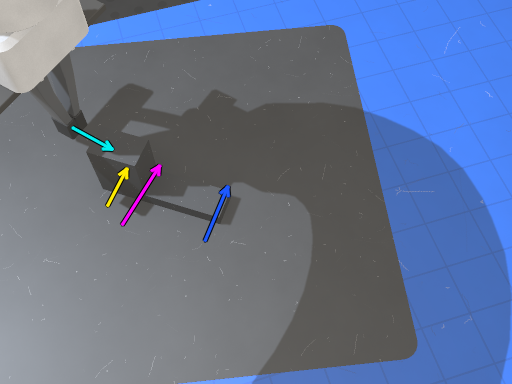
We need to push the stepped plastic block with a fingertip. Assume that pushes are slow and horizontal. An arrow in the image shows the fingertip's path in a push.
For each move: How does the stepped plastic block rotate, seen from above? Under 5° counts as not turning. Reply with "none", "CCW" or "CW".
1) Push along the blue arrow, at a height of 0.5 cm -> CCW
